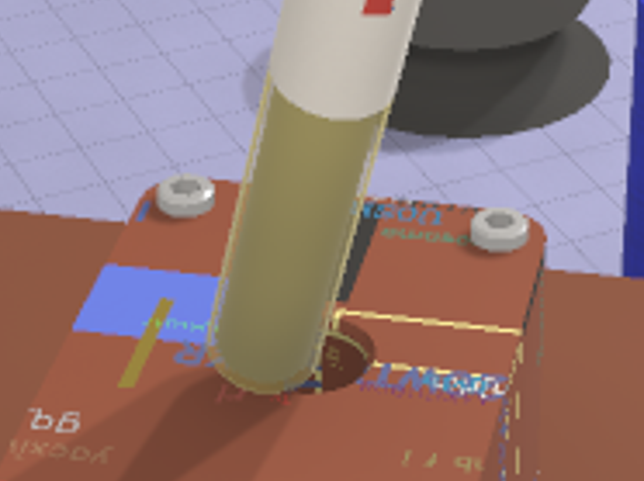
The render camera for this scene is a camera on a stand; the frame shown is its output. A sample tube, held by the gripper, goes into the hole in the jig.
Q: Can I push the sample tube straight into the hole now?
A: Not yet. Swing the sample tube's tail end 11° to the left and 14° away from the viewer, pivoting on its tip. Shift the sample tube 5 mm to the right and 4 mm away from the viewer. Then push it straight in.
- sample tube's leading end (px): (261,353)
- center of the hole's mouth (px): (308,353)
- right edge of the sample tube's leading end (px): (311,358)
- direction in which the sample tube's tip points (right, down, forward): [-0.23, 0.64, 0.74]
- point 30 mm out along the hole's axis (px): (301,113)
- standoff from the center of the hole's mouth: 3 mm
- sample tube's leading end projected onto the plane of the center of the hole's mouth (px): (261,374)
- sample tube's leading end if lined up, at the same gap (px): (307,332)
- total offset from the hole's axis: 6 mm
